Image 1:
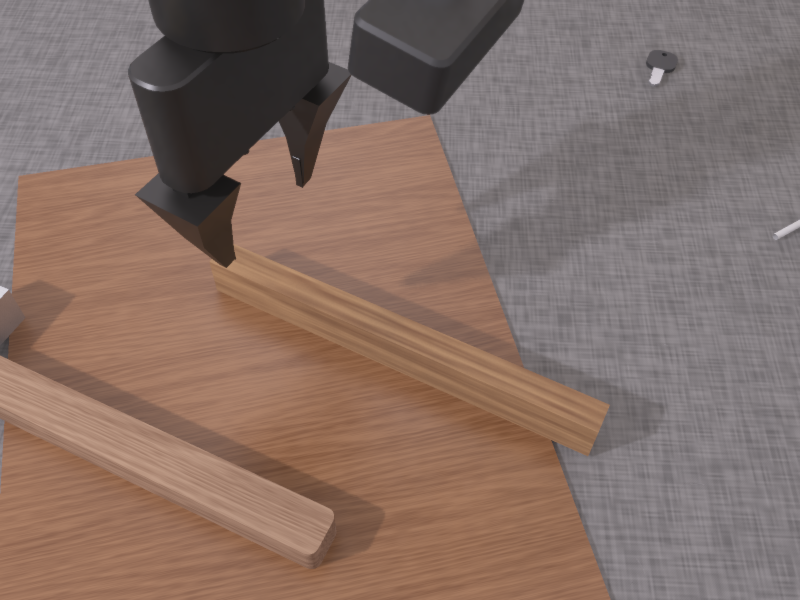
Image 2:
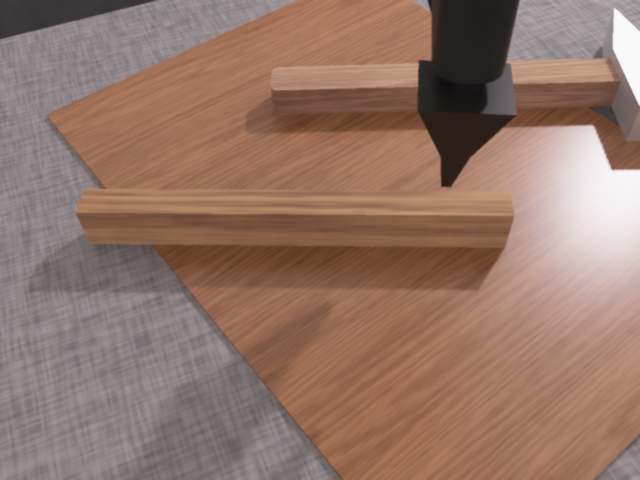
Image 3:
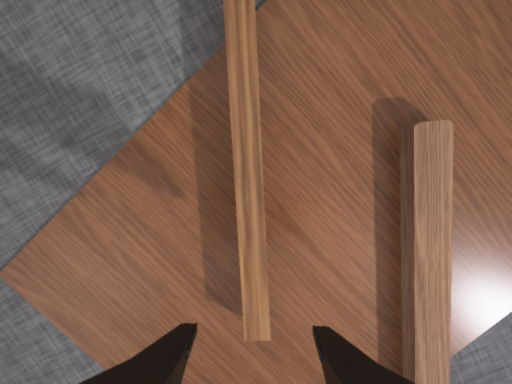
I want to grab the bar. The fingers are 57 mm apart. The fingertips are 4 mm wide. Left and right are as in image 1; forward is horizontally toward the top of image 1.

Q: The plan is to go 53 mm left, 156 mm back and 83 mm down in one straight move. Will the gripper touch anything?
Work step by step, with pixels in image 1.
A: Path of the gripper's tip: (267, 220) to (147, 575)
Height above the table: 75 mm to -8 mm
After 151 mm, a finger hits the hammer at (206, 452).
Answer: Yes.
